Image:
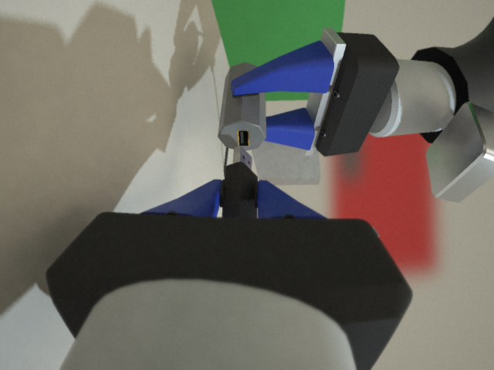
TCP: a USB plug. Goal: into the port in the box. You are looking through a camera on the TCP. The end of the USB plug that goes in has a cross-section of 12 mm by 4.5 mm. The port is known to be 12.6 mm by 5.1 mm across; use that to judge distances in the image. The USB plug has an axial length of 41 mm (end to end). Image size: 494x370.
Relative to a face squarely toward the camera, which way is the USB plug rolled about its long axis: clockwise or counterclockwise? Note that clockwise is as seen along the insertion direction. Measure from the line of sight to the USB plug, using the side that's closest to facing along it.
Counterclockwise
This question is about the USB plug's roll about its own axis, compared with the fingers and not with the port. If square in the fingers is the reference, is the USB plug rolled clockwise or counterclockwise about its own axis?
Counterclockwise
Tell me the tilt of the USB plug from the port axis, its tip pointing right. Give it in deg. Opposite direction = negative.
0
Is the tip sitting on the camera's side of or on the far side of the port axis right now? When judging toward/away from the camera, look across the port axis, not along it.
Far side
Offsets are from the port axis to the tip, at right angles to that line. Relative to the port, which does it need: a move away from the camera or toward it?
toward
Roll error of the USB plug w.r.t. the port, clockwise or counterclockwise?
Counterclockwise
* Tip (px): (243, 152)
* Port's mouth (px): (243, 138)
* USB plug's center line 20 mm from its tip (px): (241, 185)
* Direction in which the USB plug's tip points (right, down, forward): [0.03, -0.87, 0.49]
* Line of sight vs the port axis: 51 degrees
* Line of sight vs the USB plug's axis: 54 degrees
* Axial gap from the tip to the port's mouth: 7 mm
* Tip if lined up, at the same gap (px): (243, 148)
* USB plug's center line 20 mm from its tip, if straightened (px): (241, 185)
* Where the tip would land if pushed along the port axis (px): (243, 142)
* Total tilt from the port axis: 0 degrees
